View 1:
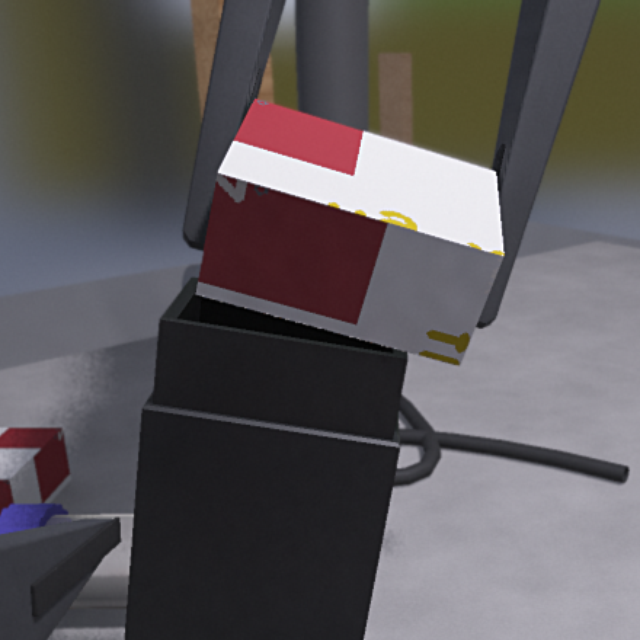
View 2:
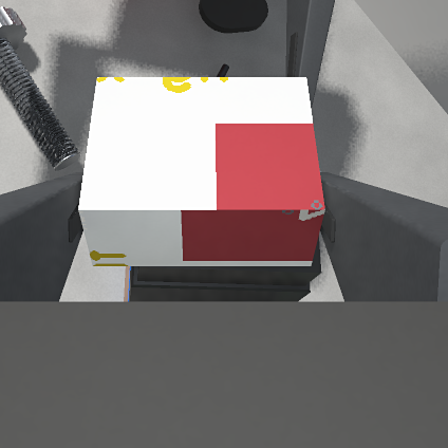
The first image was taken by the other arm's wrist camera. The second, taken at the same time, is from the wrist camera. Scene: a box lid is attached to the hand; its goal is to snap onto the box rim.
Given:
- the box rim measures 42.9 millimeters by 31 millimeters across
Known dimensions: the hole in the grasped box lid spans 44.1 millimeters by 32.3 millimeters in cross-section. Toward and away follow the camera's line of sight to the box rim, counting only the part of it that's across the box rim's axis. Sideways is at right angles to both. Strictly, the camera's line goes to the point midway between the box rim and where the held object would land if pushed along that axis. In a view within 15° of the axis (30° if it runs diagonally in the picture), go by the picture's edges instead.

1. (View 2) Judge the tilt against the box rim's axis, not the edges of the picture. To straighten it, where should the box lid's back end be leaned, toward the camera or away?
It should be leaned toward the camera.

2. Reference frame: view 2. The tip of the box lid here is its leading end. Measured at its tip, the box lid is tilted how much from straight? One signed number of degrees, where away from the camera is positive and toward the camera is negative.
-12°

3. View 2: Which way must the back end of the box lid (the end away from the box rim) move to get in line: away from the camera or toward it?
Toward it

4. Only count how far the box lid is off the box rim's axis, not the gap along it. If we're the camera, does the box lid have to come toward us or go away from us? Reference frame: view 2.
away from us

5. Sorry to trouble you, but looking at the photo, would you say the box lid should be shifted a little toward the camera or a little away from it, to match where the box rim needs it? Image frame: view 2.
away

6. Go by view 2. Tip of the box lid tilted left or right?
Right

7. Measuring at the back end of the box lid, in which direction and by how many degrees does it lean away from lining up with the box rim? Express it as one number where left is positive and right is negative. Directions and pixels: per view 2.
+12°

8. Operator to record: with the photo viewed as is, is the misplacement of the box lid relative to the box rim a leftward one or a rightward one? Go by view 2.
Leftward

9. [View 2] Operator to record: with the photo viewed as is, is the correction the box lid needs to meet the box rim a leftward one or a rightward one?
Rightward
